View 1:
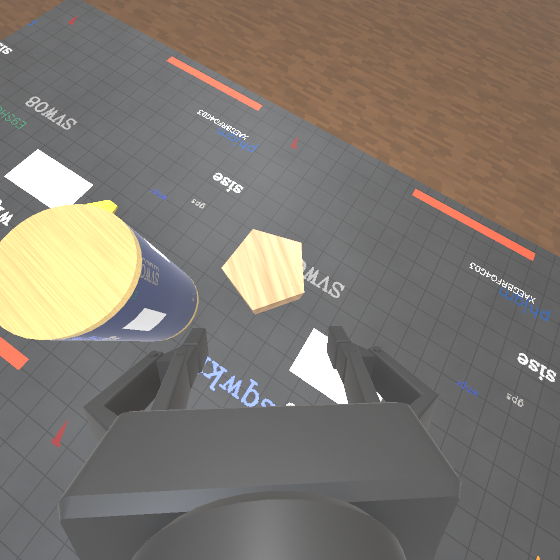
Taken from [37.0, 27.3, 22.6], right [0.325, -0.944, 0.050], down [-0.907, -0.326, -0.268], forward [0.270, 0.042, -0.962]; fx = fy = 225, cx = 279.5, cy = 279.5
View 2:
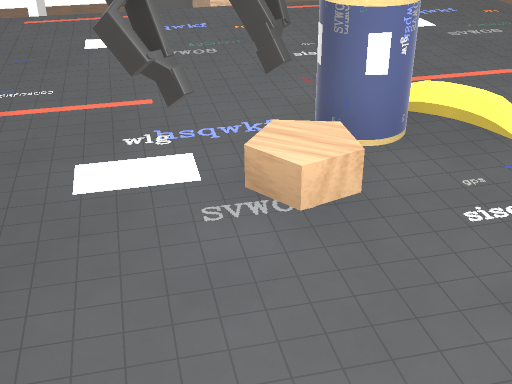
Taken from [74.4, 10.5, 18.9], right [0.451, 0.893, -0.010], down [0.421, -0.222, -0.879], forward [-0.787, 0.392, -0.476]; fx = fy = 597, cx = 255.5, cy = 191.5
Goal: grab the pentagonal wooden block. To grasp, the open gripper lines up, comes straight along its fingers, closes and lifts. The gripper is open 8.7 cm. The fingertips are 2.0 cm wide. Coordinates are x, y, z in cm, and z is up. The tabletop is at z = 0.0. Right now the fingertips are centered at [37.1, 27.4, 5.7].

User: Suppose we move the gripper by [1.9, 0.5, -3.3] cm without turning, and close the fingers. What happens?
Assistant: A finger catches its edge, and pushes it aside.

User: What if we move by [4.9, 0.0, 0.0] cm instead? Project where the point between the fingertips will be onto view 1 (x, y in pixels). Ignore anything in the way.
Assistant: [289, 279]

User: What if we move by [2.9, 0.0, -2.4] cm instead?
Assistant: [279, 307]

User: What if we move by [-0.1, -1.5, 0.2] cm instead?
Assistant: [287, 348]

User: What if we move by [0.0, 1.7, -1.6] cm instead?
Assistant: [248, 333]

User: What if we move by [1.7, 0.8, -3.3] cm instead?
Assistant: [266, 318]

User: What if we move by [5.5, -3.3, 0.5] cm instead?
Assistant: [332, 284]

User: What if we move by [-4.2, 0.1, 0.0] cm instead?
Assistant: [246, 400]

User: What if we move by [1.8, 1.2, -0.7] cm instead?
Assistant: [260, 313]
